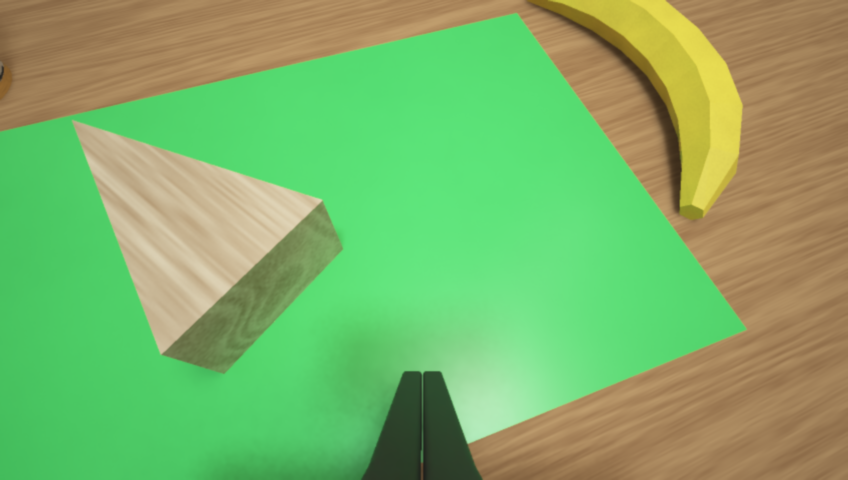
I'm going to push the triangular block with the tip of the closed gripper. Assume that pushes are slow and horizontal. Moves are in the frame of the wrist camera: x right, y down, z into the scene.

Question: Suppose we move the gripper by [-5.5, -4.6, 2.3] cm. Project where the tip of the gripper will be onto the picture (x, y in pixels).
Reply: [278, 248]

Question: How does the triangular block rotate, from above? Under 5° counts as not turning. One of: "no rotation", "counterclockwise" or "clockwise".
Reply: counterclockwise

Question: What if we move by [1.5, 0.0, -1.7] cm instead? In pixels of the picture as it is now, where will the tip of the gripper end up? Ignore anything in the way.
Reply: [476, 416]

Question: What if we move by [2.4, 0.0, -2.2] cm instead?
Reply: [511, 426]
